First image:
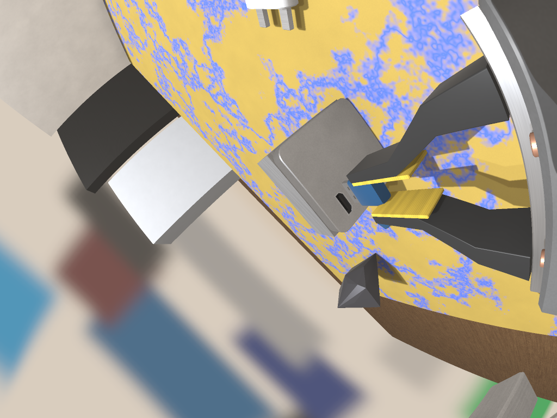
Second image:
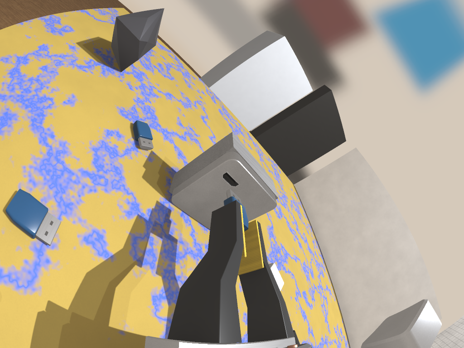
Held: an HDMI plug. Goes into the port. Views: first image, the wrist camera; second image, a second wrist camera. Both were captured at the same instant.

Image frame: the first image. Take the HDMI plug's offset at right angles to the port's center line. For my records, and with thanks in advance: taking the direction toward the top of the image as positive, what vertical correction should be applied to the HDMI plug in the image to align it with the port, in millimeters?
-6.7 mm
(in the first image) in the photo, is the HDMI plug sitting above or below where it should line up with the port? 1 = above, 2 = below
1
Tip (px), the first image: (350, 190)
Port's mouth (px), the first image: (344, 202)
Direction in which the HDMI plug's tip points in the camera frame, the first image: [-0.24, -0.03, 0.97]
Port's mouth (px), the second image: (230, 180)
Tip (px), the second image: (232, 195)
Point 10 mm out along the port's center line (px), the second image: (230, 189)
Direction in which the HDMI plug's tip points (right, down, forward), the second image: [-0.13, -0.60, 0.79]
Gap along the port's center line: 9.0 mm
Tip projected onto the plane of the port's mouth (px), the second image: (232, 187)
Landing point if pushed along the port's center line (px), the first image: (341, 191)
